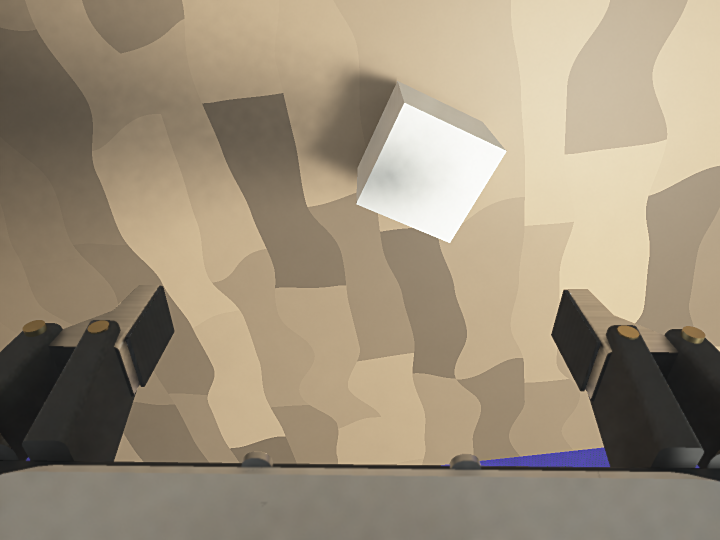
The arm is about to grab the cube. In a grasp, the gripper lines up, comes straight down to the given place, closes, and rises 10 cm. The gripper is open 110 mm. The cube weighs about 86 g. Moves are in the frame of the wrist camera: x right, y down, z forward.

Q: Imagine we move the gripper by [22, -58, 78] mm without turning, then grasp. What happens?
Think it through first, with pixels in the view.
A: Open fingertips: [288, 165] and [534, 167]
Their height above the table: 27 mm
Way in: clear.
The fingers overlap it by 18 mm from their tips.
Width at the pads: 54 mm
Once gripped, the pads press on it about 15° from head-on.
Weight: about 86 g
Center of mass: [423, 160], 2 mm horizontally from the middle of where it's gripped
The pads can hold that.
Answer: It's held firmly, and lifts cleanly.

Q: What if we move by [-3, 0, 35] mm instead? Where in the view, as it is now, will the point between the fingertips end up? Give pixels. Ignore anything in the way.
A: [353, 302]

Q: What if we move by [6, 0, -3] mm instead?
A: [384, 311]
